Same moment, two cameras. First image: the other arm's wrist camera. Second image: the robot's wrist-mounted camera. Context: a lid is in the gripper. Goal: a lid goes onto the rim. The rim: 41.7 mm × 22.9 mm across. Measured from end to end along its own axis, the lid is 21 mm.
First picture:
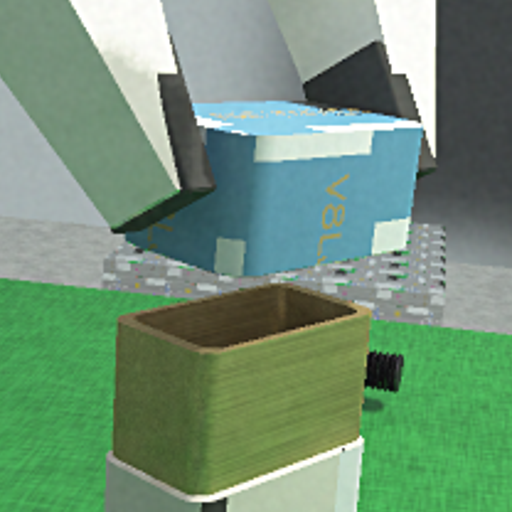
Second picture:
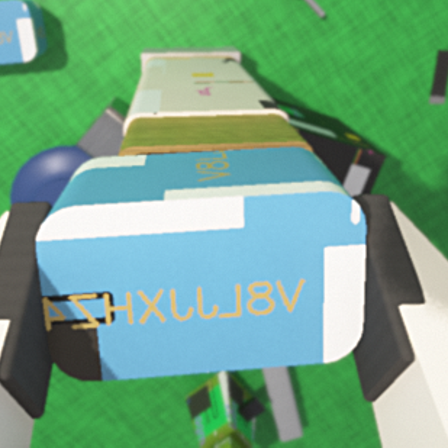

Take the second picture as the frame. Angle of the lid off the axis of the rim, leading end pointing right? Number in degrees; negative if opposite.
1
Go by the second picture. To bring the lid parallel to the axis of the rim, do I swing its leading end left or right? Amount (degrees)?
1° left
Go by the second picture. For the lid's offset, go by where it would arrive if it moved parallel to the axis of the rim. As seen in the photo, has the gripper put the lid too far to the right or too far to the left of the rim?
It has put it too far to the left.
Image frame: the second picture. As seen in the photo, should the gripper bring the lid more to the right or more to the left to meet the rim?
It should bring it more to the right.
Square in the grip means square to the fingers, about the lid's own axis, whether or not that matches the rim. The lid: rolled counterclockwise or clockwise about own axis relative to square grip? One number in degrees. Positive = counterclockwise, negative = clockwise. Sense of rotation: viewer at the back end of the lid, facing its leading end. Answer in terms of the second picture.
2
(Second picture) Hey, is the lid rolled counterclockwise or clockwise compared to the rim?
Counterclockwise
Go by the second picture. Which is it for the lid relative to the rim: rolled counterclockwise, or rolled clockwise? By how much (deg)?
2° counterclockwise
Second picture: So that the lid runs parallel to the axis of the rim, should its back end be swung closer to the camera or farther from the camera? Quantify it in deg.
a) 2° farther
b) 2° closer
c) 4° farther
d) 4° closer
a
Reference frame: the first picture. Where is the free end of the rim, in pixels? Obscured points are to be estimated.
(248, 314)
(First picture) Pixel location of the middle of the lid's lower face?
(269, 242)
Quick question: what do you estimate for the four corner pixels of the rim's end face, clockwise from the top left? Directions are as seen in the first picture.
(108, 317), (282, 280), (379, 311), (206, 356)
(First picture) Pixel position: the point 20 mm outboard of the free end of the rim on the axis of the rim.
(256, 197)
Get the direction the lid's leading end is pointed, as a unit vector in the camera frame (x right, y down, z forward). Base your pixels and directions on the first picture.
[-0.10, 0.96, 0.27]
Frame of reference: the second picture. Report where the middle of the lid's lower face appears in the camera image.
(201, 222)
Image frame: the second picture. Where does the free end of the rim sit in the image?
(216, 194)
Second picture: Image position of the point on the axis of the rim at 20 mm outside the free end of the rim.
(227, 243)
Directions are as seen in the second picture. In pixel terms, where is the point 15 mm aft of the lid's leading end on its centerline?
(204, 265)
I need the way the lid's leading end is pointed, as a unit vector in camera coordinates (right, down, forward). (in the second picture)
[-0.06, -0.20, 0.98]
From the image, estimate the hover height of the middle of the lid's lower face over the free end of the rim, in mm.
11.8
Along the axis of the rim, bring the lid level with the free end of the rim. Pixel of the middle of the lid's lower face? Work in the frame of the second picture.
(197, 195)
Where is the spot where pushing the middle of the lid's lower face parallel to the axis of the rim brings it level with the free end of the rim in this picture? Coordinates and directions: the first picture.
(264, 310)
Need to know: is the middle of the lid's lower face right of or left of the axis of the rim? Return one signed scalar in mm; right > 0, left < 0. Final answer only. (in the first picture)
2.7
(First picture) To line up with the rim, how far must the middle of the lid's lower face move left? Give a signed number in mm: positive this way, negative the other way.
2.7
